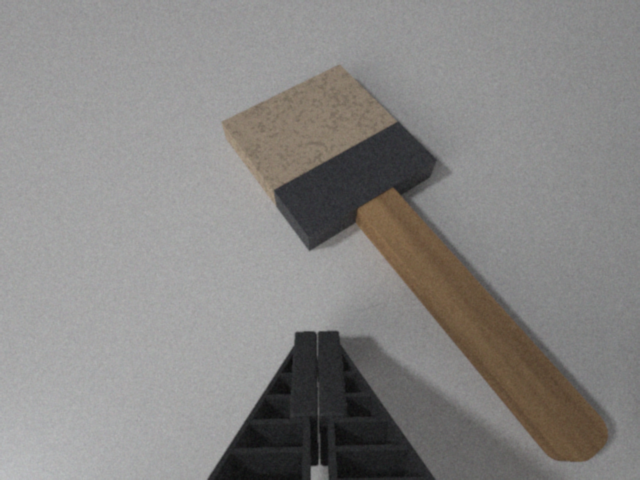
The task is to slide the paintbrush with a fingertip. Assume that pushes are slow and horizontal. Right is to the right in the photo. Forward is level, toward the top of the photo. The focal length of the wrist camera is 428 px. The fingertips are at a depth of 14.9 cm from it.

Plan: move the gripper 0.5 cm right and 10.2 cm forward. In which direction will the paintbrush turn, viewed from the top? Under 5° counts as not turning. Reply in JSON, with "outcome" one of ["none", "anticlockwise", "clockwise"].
{"outcome": "clockwise"}
